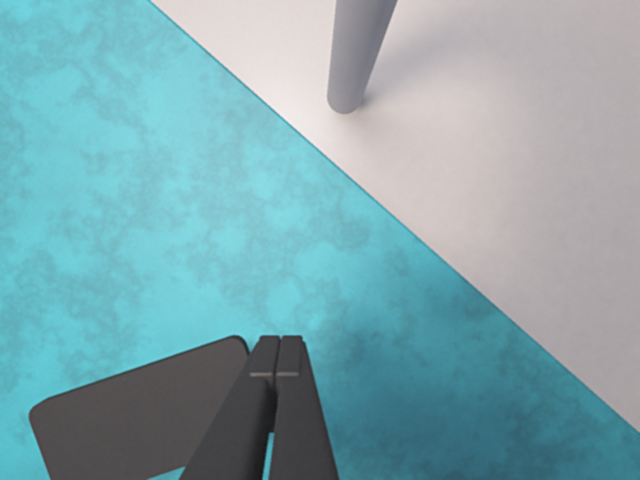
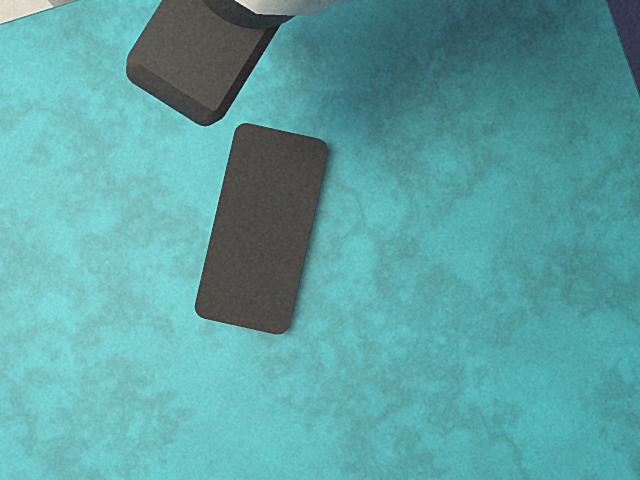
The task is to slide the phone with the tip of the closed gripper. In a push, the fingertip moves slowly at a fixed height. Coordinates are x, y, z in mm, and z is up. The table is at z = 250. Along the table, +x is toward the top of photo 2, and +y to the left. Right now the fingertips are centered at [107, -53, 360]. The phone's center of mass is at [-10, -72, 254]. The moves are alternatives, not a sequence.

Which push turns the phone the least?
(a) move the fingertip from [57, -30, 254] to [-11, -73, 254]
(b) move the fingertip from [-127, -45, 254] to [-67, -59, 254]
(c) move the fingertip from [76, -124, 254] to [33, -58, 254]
(b)

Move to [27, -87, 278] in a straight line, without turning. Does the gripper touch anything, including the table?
No.

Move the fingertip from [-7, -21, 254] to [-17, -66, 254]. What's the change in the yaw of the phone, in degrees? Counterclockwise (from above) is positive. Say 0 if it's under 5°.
10

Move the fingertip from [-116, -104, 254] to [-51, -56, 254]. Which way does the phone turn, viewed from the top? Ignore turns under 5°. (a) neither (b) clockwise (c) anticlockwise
b

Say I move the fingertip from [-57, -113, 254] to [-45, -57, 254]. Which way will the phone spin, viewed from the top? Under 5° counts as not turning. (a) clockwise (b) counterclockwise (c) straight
a

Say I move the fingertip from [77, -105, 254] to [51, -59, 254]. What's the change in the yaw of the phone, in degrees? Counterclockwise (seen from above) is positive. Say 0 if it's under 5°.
16

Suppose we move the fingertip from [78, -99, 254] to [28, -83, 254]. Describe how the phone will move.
It slides along with almost no turn.

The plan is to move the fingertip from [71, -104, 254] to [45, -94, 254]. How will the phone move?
It slides along with almost no turn.

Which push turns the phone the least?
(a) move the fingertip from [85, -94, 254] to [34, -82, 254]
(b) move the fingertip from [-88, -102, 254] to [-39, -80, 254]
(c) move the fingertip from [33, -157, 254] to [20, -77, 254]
(a)
